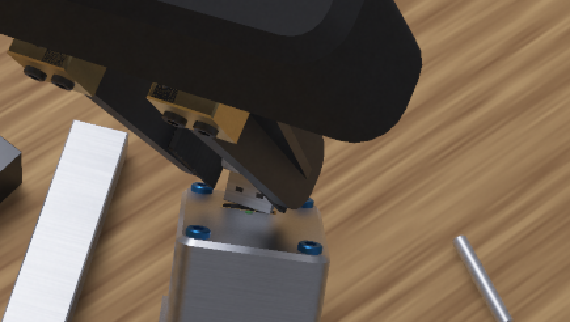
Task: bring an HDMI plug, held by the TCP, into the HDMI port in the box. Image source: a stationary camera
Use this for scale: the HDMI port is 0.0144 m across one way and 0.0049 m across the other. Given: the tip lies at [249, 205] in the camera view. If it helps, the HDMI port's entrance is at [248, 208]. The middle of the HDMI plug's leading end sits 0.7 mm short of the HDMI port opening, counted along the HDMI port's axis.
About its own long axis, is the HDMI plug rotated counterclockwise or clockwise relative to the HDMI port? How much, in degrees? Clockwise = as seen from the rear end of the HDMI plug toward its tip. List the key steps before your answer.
Across its tip, its midline runs from [226, 198] to [272, 213]
Matched to the HDMI port, that would run from [224, 200] to [273, 211]
So it's rolled about 21° clockwise
Answer: 21° clockwise
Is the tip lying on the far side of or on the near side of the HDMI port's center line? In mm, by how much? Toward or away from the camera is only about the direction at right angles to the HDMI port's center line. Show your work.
Tip at [249, 205], HDMI port at [248, 208]
Gap along the axis ≈ 0.7 mm
Pushed straight in, it lands at [248, 208]
Its miss has a component of 0.0 px to the near side
Scale that way ≈ 0.91 px/mm
Offset = 0.0 / 0.91 = 0.0 mm
Answer: 0.0 mm
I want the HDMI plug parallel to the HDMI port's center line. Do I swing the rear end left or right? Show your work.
Tip at [249, 205]
10 mm back along its center line: [256, 172]
If it were straight, that would be at [254, 171]
The difference has a component of 2.9 px right
At about 3.63 px/mm, that's 2.9 / 3.63 = 0.8 mm
Its rear end leans asin(0.8 / 10) = 5° that way, so its tip points left
Answer: Left
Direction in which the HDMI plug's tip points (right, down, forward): [-0.19, 0.96, 0.23]
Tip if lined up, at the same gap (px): [249, 205]
